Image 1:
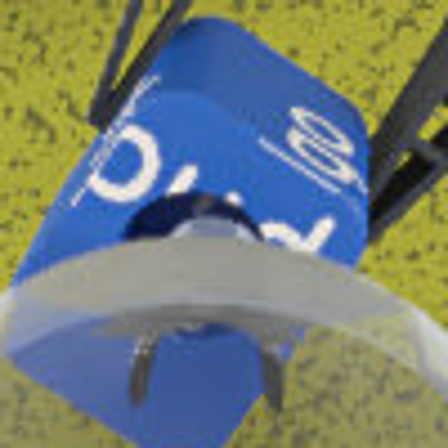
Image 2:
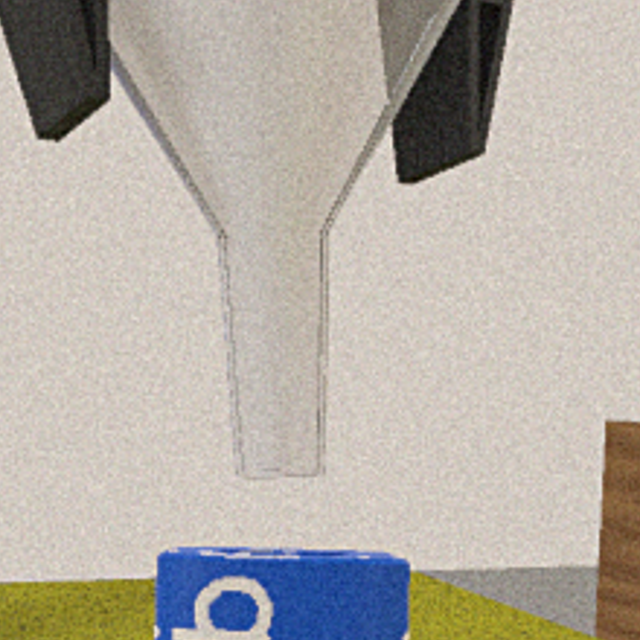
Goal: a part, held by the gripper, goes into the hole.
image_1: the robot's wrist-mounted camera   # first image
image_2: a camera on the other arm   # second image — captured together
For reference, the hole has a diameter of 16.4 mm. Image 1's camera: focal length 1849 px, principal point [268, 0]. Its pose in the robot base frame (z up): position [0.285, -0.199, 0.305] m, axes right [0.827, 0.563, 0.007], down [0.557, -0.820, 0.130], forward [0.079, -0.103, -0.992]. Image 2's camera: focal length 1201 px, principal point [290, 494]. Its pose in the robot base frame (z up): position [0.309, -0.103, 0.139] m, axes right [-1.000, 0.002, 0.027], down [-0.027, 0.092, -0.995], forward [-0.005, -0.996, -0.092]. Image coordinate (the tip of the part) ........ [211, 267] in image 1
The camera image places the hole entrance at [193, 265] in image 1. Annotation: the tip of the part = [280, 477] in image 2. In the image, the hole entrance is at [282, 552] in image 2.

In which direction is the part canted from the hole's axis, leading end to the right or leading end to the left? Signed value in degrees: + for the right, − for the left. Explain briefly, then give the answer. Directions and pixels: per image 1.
Leading end at [211, 267]
30 mm back along its center line: [206, 396]
If it were straight, that would be at [179, 399]
The difference has a component of 25.5 px to the right
At about 12.09 px/mm, that's 25.5 / 12.09 = 2.1 mm
Its back end leans asin(2.1 / 30) = 4° that way, so its leading end points to the left
Answer: -4
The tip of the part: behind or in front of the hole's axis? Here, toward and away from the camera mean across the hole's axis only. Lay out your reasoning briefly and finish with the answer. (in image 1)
Image 1: leading end at [211, 267], hole at [193, 265]
Image 2: leading end at [280, 477], hole at [282, 552]
Let g be the gap along the axis, d the offset away from image 1's camera, and s the offset to the right in image 1
s ≈ 1.8 mm
In image 1 it looks -0.2 mm out along the axis: 0.37 g + 0.93 d - 0.01 s = -0.2
In image 2 it looks 8.8 mm out along the axis: 1.0 g + 0.03 d - 0.01 s = 8.8
Solving: g = 8.9 mm, d = -3.7 mm
Answer: In front
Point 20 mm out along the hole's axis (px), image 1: [172, 343]
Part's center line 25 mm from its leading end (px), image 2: [274, 261]
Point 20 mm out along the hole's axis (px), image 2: [286, 385]
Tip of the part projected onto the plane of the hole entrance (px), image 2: [278, 553]
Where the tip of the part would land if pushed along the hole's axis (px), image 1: [218, 236]
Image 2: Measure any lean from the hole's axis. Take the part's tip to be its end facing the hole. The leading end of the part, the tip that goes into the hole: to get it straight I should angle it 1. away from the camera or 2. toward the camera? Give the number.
2
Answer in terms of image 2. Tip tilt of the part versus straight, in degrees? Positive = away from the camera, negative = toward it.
+3°
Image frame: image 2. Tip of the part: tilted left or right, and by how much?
Right by 3°
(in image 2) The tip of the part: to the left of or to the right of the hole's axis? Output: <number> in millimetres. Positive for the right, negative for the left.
-0.4
